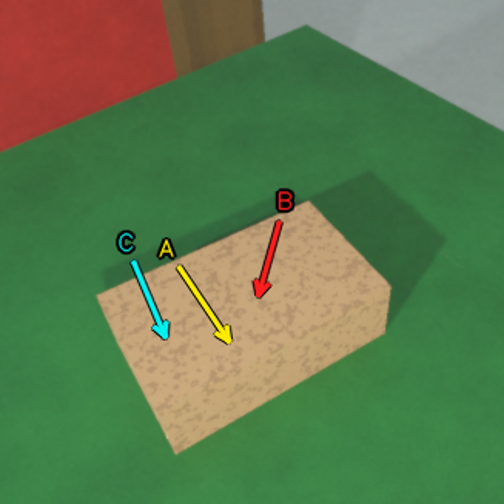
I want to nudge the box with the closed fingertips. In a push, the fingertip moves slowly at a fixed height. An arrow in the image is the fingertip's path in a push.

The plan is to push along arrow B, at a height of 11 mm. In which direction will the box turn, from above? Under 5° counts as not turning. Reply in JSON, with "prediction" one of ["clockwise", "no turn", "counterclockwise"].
{"prediction": "clockwise"}
